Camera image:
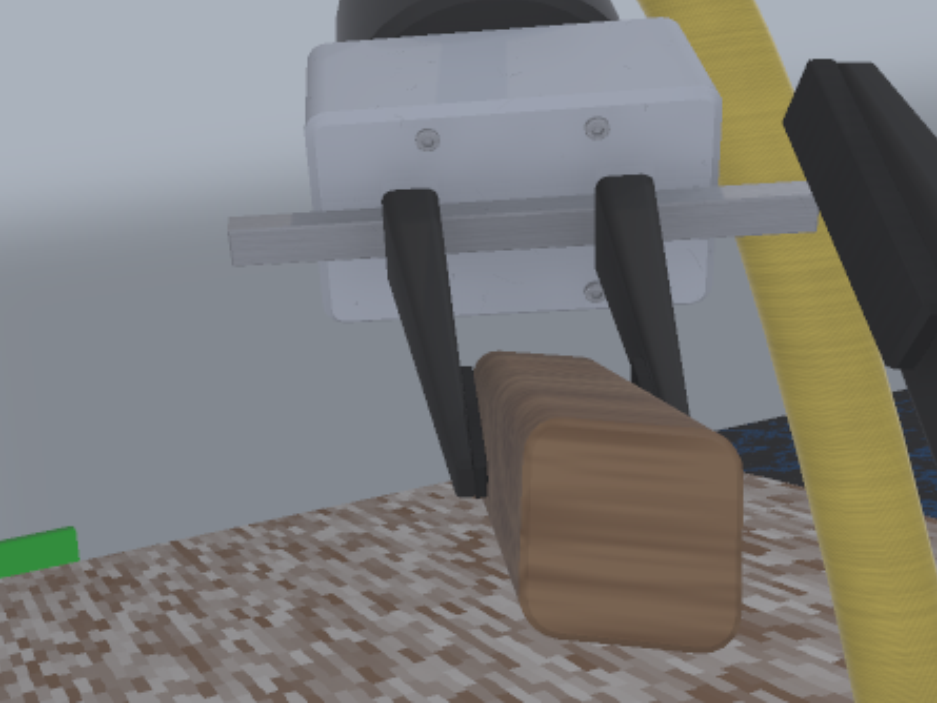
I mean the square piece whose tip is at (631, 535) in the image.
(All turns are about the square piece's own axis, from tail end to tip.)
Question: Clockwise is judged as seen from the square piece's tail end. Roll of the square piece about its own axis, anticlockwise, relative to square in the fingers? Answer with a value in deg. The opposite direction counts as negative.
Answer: 7.1

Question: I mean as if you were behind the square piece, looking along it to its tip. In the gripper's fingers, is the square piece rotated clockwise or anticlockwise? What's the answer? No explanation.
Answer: anticlockwise

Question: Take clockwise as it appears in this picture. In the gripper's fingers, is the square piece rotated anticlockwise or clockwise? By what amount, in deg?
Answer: clockwise, 7.1 degrees
